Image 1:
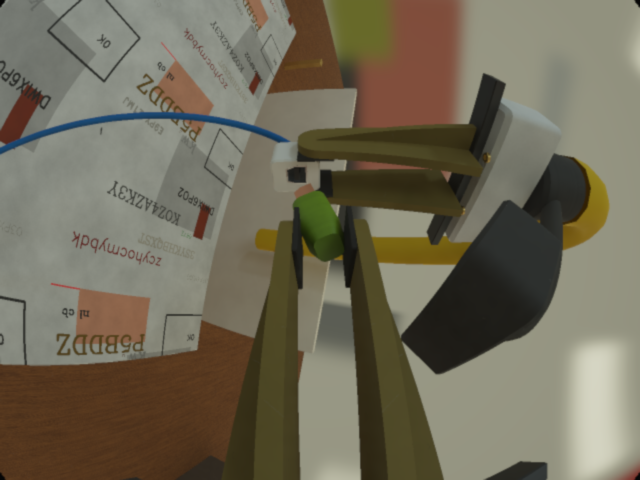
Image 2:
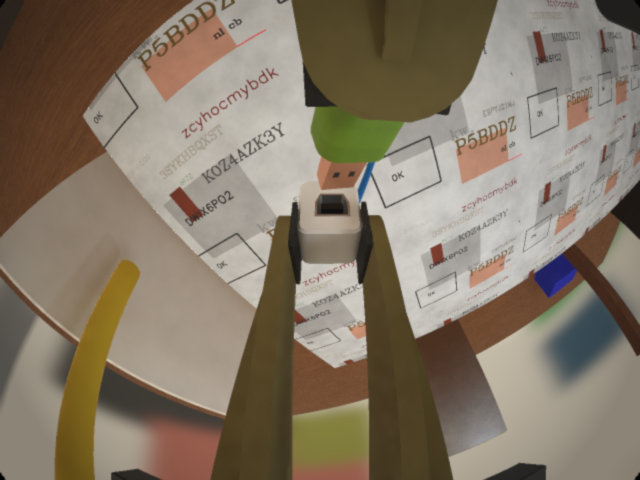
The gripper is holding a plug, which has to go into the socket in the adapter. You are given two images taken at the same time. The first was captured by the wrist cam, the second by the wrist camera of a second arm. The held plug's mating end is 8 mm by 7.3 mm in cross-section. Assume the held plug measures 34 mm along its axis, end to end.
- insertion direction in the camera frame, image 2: [0.02, 0.59, 0.80]
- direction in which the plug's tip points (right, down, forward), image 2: [-0.19, 0.38, 0.90]
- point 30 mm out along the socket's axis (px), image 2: (334, 104)
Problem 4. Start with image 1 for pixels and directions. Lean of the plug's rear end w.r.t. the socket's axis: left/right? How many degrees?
right, 12°
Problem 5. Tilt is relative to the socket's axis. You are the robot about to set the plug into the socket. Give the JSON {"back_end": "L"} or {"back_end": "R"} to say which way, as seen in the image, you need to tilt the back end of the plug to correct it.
{"back_end": "L"}
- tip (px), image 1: (304, 194)
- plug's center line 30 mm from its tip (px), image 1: (326, 240)
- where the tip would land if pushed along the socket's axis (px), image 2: (332, 214)
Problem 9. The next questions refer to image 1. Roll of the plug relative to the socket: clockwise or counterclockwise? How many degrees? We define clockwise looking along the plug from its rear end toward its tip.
counterclockwise, 15°
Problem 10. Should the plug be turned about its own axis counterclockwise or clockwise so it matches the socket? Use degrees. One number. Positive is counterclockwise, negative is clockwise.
-15
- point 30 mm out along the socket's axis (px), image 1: (293, 226)
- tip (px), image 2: (333, 176)
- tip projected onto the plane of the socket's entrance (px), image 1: (305, 175)
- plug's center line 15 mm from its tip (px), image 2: (351, 131)
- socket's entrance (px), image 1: (296, 175)
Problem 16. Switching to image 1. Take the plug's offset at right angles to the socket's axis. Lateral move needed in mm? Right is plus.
-3.8 mm
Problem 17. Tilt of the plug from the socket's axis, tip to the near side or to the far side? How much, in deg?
far side, 14°
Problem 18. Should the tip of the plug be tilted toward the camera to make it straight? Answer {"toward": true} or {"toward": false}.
{"toward": true}
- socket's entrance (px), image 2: (332, 204)
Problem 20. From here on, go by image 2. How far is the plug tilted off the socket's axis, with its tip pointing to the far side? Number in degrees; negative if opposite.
13
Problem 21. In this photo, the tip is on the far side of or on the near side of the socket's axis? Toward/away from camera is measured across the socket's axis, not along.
near side
